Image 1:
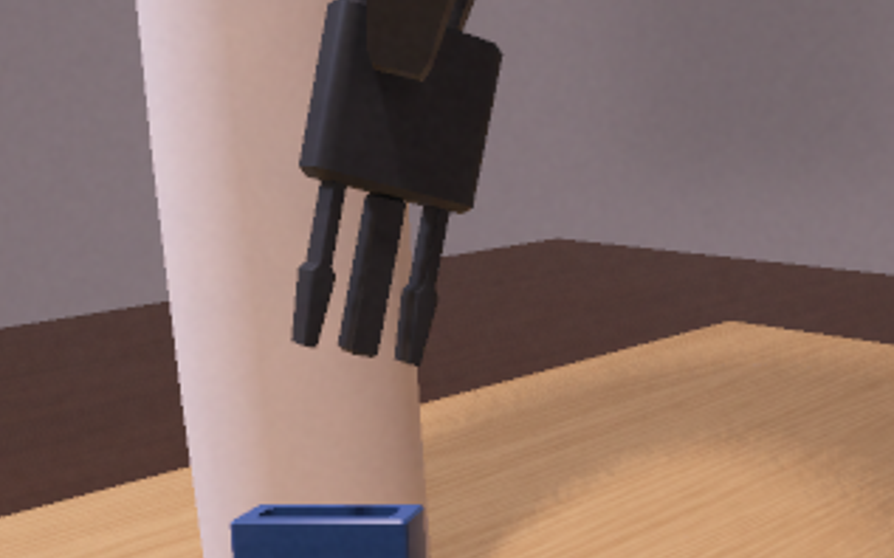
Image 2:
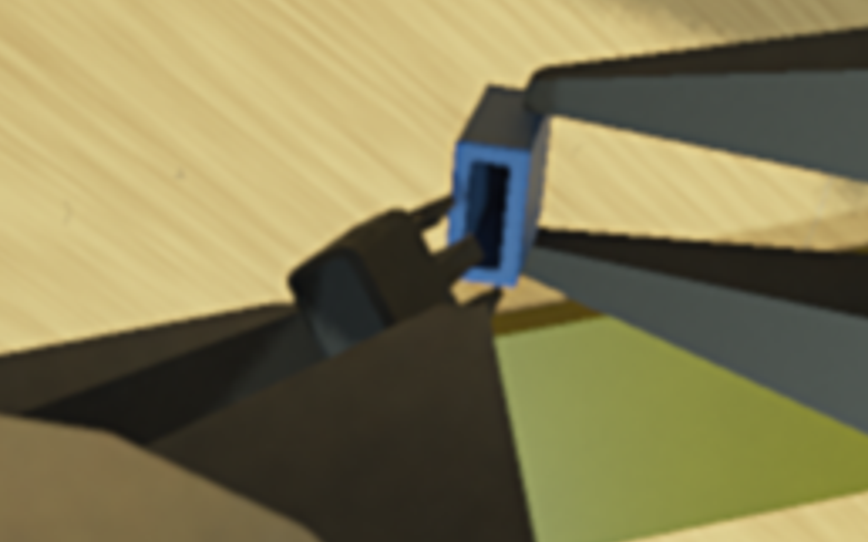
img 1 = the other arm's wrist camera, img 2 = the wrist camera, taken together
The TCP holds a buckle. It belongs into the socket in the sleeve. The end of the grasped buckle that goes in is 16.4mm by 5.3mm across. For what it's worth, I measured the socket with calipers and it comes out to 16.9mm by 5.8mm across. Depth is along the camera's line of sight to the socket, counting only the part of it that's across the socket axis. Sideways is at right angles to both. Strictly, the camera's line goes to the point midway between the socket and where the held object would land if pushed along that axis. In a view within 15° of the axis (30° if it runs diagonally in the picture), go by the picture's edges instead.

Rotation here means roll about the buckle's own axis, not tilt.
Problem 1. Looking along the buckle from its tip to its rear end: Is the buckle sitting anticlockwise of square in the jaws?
No

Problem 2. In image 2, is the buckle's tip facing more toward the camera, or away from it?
Away

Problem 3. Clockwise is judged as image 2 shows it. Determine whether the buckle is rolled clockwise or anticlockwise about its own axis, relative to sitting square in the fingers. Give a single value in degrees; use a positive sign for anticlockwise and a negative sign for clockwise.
+26
